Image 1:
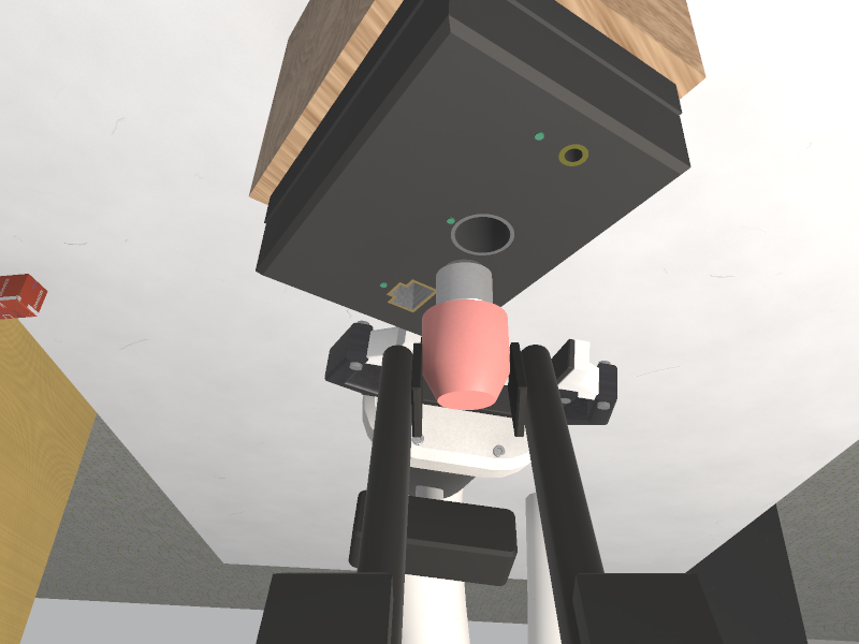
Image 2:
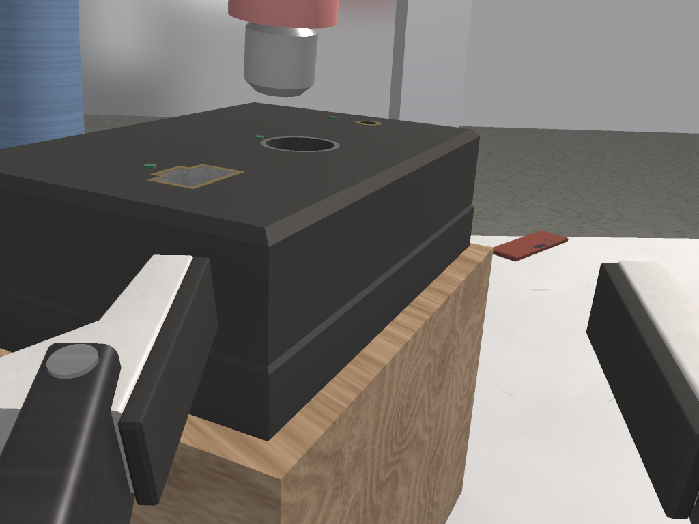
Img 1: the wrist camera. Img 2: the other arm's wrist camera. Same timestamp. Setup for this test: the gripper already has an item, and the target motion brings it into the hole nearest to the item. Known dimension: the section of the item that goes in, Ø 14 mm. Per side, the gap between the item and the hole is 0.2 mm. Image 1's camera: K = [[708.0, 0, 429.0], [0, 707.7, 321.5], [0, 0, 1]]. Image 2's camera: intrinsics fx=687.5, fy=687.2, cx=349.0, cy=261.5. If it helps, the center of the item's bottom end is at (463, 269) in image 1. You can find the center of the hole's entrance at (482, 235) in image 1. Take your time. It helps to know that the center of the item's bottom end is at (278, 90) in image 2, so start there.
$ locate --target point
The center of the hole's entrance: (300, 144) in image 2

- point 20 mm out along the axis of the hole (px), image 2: (302, 43)
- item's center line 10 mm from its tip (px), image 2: (281, 39)

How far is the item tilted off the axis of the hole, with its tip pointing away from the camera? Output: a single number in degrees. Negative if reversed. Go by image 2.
7

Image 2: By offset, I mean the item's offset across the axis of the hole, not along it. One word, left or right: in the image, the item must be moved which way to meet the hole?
right

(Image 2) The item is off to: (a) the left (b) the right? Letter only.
a
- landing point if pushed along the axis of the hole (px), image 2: (277, 144)
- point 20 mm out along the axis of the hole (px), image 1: (482, 298)
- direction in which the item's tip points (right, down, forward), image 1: [0.00, -0.90, 0.44]

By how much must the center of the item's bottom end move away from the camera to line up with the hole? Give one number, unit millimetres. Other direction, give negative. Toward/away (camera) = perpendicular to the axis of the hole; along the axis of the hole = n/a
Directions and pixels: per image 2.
0.9

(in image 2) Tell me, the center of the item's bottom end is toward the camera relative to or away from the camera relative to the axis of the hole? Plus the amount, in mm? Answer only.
toward, 0.9 mm
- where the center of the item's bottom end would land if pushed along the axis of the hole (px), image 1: (464, 236)
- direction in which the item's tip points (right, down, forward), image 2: [-0.11, 0.88, 0.46]

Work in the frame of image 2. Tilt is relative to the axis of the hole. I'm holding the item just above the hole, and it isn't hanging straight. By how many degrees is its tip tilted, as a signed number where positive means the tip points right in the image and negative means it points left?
-3°

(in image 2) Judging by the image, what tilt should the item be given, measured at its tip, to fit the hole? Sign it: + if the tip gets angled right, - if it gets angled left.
3°
